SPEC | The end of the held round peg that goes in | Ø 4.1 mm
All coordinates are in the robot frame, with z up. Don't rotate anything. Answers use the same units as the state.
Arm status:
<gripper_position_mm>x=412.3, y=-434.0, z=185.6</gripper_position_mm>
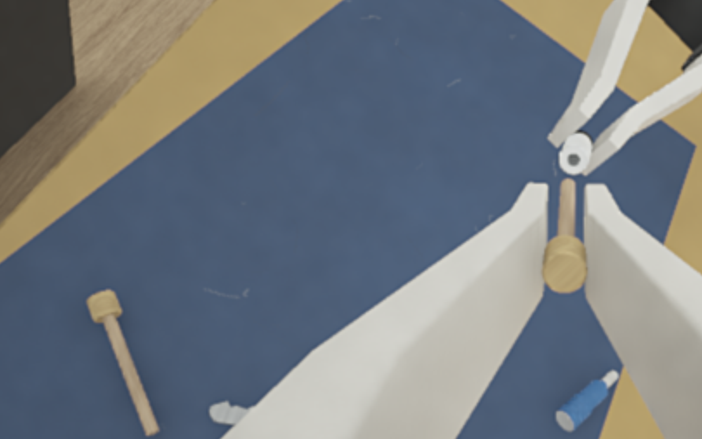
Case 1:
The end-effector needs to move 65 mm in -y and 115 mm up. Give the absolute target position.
x=412.3, y=-499.0, z=300.6
